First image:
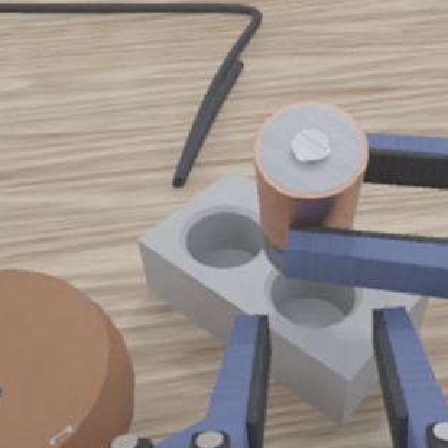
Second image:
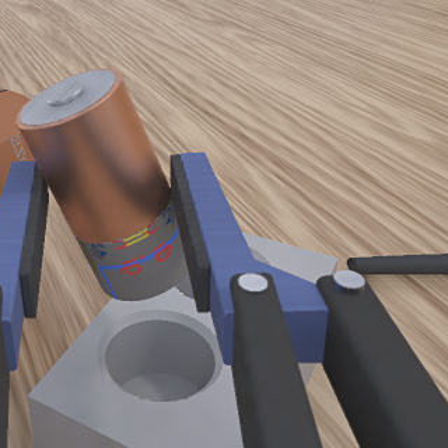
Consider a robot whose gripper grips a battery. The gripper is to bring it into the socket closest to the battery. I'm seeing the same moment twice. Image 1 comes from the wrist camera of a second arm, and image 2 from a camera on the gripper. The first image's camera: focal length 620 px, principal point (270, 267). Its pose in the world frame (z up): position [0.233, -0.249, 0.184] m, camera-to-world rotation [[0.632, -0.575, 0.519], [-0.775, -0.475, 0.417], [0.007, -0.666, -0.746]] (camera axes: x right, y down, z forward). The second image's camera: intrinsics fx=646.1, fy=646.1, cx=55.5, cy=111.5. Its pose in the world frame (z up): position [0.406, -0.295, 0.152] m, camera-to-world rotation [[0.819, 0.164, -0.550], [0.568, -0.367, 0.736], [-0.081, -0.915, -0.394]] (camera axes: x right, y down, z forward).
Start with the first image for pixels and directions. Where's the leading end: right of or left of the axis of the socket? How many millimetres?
Left, 3.7 mm
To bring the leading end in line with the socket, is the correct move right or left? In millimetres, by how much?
Right, 3.7 mm
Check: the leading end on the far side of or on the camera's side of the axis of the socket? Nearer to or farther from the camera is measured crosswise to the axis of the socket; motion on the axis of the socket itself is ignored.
Camera's side
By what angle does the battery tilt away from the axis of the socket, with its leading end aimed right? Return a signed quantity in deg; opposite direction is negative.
0.1
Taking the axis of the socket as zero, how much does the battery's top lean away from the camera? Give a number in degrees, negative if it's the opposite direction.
-19.7
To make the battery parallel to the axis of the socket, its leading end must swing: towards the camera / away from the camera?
Towards
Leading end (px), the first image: (305, 240)
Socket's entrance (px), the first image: (313, 289)
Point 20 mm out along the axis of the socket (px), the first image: (317, 248)
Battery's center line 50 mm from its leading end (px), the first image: (310, 147)
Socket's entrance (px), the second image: (159, 351)
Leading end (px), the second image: (147, 264)
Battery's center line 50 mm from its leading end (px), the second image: (66, 96)
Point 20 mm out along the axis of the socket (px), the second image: (157, 290)
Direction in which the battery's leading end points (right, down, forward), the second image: [0.41, 0.84, 0.35]
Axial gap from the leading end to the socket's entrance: 25.2 mm
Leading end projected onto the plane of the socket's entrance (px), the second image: (149, 341)
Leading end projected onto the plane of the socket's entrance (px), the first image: (301, 293)
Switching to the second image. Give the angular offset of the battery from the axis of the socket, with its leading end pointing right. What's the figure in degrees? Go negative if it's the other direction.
19.6
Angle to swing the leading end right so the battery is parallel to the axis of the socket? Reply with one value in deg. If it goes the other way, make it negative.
-19.6
